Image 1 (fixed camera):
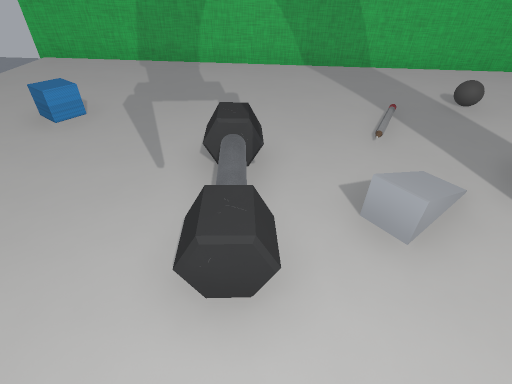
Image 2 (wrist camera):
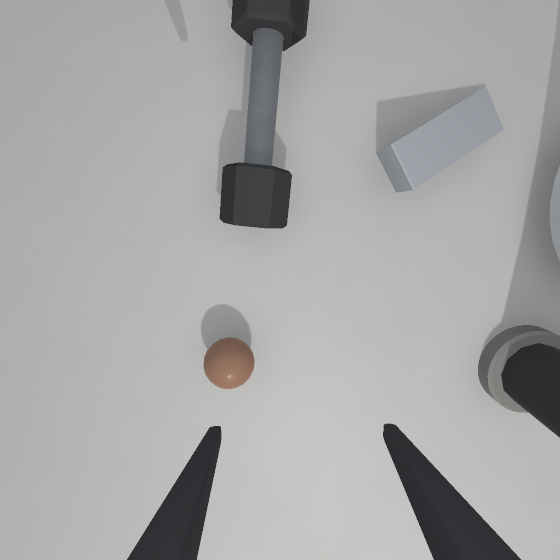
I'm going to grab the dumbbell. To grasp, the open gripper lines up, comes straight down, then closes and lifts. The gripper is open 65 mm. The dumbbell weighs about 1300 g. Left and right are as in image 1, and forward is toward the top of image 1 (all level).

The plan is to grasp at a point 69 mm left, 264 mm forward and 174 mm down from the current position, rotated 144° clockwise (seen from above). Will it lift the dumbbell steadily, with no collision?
No.
